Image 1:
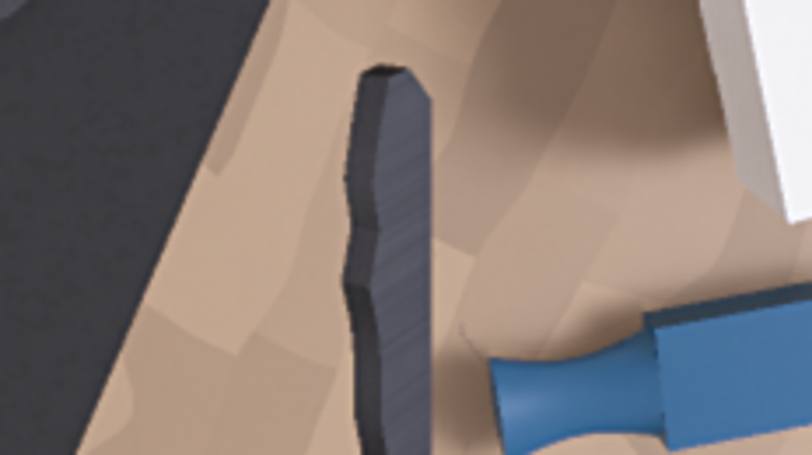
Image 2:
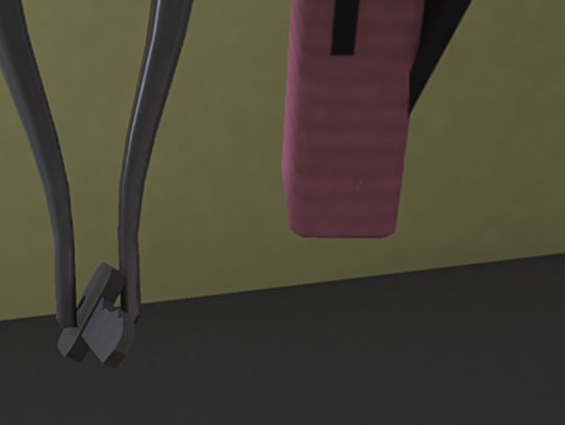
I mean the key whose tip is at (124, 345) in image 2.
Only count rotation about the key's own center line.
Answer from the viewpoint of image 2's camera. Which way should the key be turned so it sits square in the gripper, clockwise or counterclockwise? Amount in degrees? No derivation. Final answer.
30 degrees counterclockwise
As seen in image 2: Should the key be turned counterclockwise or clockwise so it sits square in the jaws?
Counterclockwise
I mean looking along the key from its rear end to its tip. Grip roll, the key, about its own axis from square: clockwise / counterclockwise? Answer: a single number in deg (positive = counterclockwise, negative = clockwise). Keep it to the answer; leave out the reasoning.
30
